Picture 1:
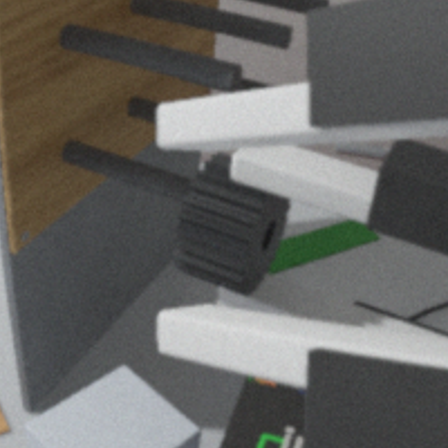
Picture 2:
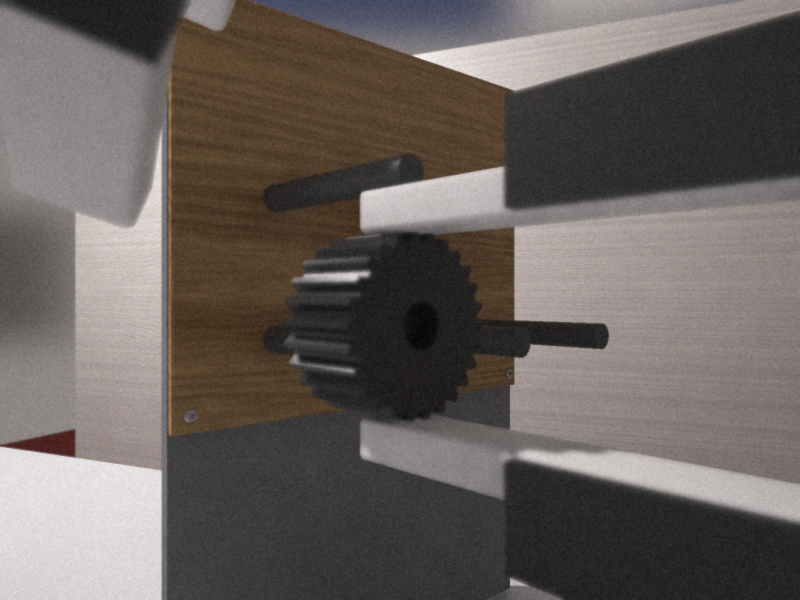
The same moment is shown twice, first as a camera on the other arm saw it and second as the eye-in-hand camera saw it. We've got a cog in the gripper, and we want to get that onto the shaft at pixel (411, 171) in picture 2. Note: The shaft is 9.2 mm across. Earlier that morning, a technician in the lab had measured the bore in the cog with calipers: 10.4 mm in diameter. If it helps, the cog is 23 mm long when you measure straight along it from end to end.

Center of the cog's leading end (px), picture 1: [202, 212]
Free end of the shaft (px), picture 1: [236, 78]
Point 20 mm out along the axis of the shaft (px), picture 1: [296, 95]
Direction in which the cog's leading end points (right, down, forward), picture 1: [-0.89, -0.30, 0.35]
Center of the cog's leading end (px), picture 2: [354, 322]
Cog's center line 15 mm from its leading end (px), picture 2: [397, 325]
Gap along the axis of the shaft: 1 mm
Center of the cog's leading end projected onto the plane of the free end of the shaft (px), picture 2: [350, 322]
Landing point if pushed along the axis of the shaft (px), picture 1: [198, 211]

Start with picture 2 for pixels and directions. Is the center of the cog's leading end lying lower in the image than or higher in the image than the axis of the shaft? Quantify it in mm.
36 mm lower

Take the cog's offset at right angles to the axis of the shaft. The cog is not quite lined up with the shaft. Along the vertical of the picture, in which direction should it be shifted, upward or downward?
Upward

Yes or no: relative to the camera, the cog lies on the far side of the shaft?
No

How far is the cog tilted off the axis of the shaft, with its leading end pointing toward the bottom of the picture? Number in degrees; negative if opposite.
0

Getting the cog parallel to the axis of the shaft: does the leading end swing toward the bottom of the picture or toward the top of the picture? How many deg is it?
0 degrees

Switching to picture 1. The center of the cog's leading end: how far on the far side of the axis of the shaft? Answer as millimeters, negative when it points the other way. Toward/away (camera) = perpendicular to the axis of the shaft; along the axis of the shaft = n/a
3

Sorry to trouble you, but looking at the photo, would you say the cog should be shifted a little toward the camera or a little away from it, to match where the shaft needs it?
toward
